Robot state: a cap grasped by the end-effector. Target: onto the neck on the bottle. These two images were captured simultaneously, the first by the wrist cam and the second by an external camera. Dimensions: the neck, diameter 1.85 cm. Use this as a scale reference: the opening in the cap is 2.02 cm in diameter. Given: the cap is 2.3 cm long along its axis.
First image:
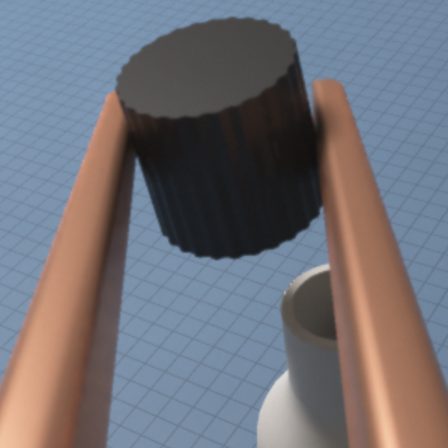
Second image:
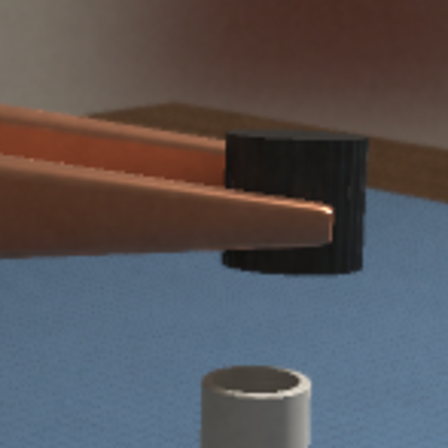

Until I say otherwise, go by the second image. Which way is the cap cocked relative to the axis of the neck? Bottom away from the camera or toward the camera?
toward

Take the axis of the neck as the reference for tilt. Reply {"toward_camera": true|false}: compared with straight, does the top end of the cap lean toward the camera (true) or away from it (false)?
{"toward_camera": false}

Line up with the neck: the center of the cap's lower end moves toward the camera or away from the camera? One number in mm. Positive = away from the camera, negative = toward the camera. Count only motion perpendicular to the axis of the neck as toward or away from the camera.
-12.1

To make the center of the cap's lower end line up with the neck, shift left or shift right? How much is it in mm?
5.6 mm left
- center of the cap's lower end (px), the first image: [242, 201]
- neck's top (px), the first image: [344, 302]
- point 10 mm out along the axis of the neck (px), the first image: [339, 248]
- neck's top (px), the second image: [255, 380]
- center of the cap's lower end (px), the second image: [291, 266]
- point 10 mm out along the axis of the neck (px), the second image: [257, 323]
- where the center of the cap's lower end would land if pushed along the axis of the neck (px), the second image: [288, 360]
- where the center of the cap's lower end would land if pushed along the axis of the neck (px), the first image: [254, 293]

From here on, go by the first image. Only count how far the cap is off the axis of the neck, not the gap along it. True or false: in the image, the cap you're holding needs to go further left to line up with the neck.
False

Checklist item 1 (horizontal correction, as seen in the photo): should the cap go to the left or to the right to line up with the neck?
Right
